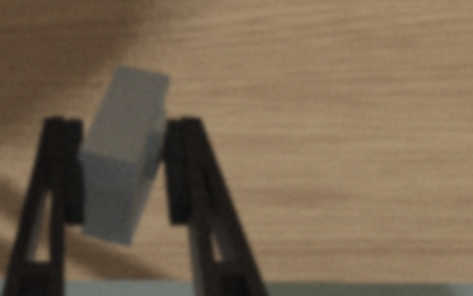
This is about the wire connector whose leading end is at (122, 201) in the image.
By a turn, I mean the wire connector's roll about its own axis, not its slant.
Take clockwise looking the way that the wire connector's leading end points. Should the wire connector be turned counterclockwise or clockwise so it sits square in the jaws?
Counterclockwise
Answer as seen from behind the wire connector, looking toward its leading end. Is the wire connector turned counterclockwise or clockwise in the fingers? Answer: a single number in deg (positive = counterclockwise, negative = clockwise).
-18.6
